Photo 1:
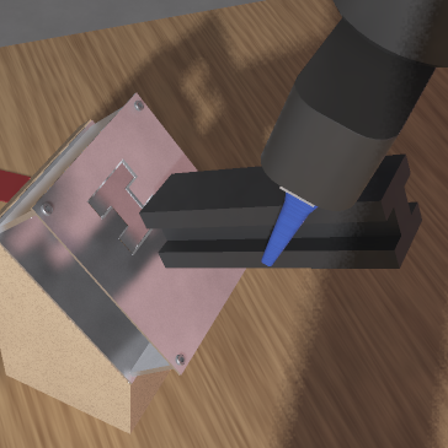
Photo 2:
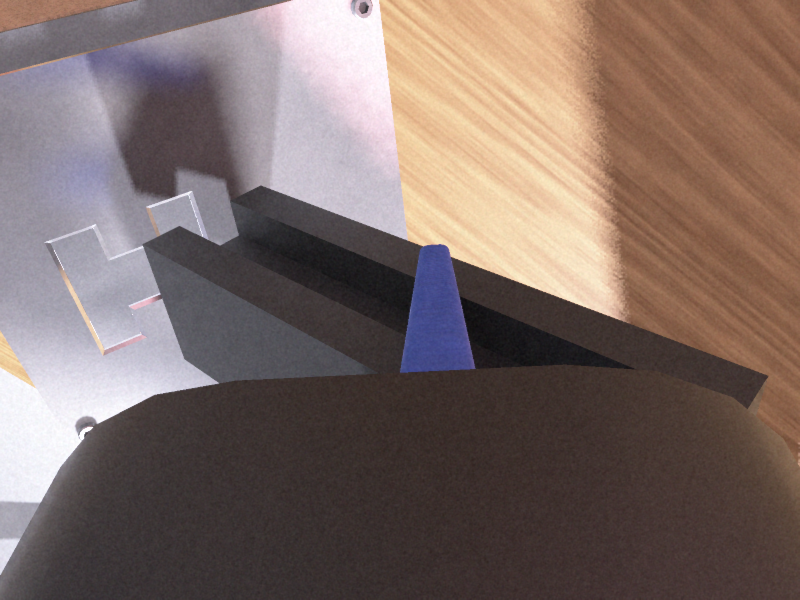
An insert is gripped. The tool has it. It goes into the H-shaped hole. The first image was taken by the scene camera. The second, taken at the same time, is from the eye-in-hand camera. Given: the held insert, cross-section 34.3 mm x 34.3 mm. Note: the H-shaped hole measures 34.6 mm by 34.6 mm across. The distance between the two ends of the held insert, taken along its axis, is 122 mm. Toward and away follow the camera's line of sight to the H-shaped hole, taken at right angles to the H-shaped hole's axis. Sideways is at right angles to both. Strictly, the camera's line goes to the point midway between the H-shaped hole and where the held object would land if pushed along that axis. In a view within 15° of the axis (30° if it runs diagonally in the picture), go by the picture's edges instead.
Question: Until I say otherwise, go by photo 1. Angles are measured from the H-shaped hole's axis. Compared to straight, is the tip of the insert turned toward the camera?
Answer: Yes
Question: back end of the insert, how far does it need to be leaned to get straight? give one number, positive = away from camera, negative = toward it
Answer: -7.1°
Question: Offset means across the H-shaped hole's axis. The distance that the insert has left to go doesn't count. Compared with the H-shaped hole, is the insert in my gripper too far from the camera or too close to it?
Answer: It's too far from the camera.
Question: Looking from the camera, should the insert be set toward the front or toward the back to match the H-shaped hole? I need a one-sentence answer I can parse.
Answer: It should be set toward the front.
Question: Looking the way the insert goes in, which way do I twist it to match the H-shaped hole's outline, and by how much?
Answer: Counterclockwise, 2.2°
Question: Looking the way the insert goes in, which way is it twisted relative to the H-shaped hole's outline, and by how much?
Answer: Clockwise, 2.2°
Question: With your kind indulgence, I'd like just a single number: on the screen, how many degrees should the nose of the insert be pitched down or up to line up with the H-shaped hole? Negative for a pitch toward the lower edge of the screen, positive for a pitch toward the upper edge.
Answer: -15.8°
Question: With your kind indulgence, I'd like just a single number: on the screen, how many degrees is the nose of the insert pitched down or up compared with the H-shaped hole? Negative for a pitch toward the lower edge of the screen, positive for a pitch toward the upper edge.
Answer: +15.8°
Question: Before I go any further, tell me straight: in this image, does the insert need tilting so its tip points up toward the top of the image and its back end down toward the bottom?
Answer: No
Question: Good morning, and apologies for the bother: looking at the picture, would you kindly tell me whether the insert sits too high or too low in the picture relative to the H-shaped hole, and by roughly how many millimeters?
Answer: Too low, by 14.6 mm
